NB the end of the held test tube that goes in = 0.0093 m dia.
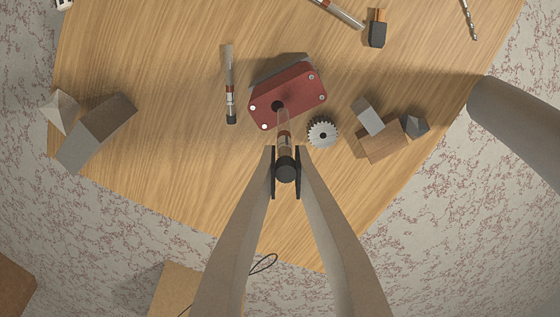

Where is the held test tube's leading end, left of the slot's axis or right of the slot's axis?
Right

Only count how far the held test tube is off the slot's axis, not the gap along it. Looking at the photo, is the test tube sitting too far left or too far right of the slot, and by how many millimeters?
Too far right, 5 mm

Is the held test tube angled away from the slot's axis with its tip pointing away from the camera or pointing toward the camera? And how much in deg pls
0.6° toward

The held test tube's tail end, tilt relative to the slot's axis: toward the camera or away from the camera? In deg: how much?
0.6° away

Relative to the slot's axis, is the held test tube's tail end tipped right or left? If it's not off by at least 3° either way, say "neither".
neither
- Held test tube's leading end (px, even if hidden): (282,112)
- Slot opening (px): (277,106)
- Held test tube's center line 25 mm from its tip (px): (283,124)
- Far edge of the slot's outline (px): (277,112)
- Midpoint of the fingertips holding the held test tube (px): (285,160)
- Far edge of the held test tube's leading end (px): (282,117)
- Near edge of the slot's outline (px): (277,100)
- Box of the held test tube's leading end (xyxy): [277, 107, 287, 117]
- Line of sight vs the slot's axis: 18.7°

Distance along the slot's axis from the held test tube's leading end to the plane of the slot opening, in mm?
Unclear from this far: about 0 to 21 mm. A closer look would help.
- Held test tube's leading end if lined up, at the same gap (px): (277,111)
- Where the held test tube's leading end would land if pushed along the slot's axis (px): (282,106)
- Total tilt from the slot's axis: 0.7°
